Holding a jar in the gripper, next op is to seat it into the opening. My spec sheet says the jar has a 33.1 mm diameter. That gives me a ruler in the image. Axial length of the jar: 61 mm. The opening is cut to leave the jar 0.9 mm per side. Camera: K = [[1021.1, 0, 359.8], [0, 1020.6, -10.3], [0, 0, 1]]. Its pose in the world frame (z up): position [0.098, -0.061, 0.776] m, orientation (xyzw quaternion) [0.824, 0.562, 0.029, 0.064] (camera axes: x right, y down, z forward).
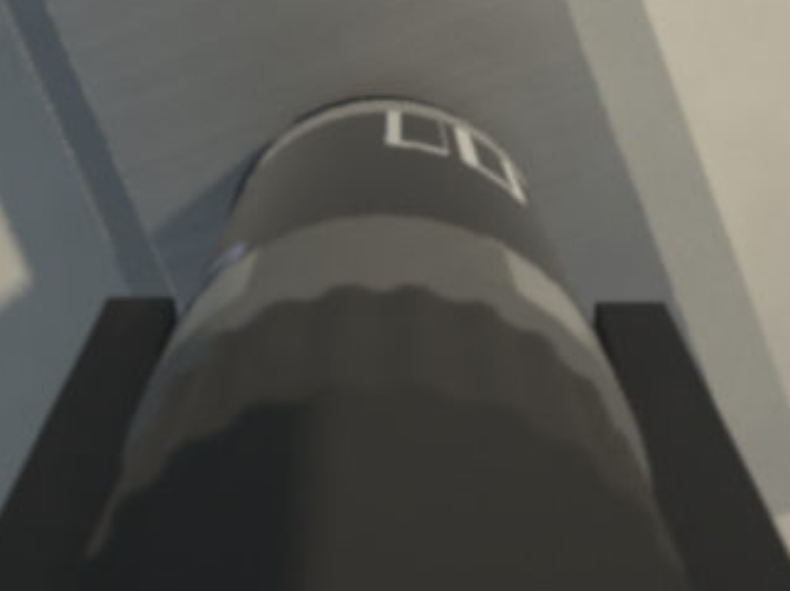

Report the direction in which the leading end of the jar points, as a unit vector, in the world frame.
[0.04, -0.01, -1.00]

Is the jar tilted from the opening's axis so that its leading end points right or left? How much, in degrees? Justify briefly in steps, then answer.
Leading end at (385, 247)
50 mm back along its center line: (382, 543)
If it were straight, that would be at (386, 573)
The difference has a component of 3.6 px left
At about 16.89 px/mm, that's 3.6 / 16.89 = 0.2 mm
Its rear end leans asin(0.2 / 50) = 0° that way
Answer: 0°

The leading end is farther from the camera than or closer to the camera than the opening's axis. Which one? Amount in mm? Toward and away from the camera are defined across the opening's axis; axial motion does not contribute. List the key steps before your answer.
Leading end at (385, 247), opening at (380, 245)
Gap along the axis ≈ 5.1 mm
Pushed straight in, it lands at (385, 229)
Its miss has a component of 16.0 px closer to the camera
Scale that way ≈ 8.47 px/mm
Offset = 16.0 / 8.47 = 1.9 mm
Answer: closer, 1.9 mm

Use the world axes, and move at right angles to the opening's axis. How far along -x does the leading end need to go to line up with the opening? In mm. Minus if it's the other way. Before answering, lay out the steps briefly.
Move right ≈ -0.6 mm, along [0.37, 0.93, 0.00]
Move farther from the camera ≈ 1.9 mm, along [0.93, -0.37, 0.00]
x: -0.6 × 0.37 + 1.9 × 0.93 = 1.5 mm
Answer: -1.5

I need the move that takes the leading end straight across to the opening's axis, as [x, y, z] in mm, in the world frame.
[1.5, -1.3, 0.0]

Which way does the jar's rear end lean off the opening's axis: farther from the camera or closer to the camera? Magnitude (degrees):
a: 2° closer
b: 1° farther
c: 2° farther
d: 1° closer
a

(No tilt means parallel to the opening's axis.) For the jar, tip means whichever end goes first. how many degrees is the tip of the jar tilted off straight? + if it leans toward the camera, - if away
-2°
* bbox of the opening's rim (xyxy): [226, 95, 534, 390]
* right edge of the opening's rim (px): (534, 247)
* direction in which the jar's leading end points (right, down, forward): [0.03, -0.10, 0.99]
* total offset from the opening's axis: 2.0 mm
